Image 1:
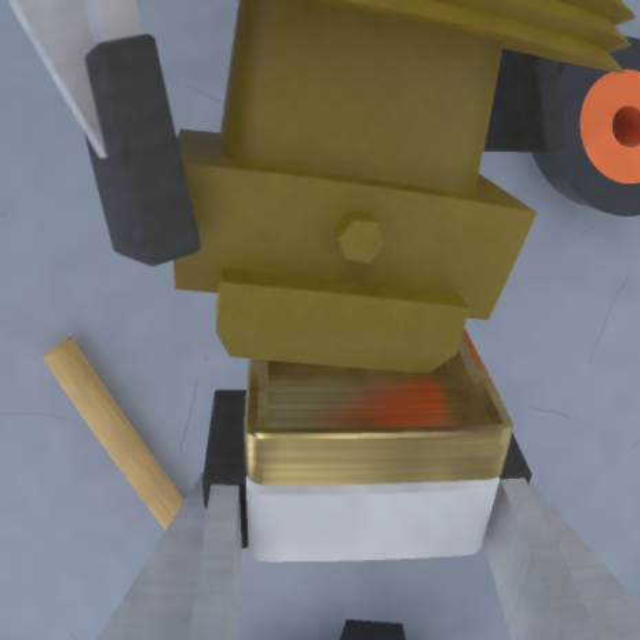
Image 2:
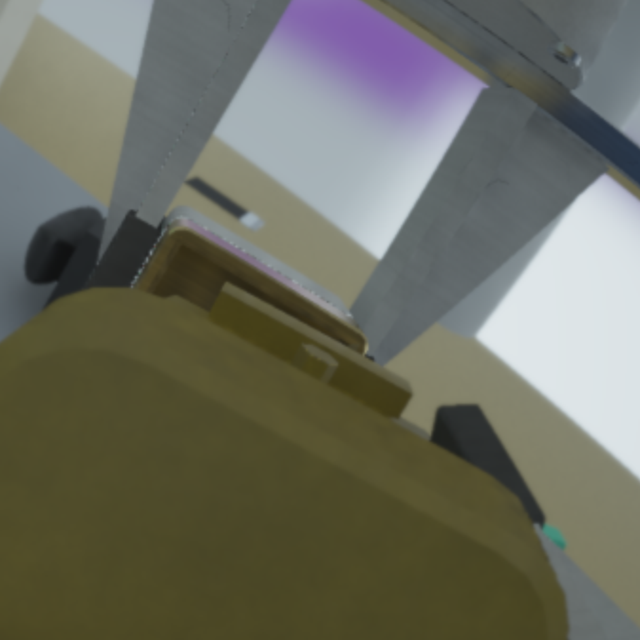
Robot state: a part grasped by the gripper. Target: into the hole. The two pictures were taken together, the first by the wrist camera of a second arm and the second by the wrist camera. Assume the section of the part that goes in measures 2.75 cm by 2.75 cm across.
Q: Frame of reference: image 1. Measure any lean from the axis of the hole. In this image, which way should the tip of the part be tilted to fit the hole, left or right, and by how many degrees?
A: Right, 7.4 degrees
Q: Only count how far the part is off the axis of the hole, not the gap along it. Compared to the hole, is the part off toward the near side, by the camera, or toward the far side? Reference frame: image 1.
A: Toward the near side, 2.8 mm.
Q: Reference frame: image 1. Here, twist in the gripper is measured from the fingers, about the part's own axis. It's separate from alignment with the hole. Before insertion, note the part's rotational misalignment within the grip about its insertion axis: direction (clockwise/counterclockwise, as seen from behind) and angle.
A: Clockwise, 26.9°
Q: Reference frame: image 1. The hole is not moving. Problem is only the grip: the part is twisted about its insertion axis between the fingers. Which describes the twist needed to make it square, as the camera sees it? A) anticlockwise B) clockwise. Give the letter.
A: A
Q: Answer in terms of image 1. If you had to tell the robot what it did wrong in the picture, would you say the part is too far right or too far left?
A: I'd say it's too far left.
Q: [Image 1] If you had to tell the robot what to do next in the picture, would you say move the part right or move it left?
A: I'd say move it right.
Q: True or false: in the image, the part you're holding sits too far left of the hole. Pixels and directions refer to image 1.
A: True
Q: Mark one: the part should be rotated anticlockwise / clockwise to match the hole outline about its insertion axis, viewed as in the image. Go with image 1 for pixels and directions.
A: clockwise
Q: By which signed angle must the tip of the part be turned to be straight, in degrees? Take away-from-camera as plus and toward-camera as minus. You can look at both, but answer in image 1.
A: +3.5°
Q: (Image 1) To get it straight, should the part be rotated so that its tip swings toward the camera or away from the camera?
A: Away from the camera
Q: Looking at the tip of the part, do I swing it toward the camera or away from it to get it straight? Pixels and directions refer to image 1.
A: Away
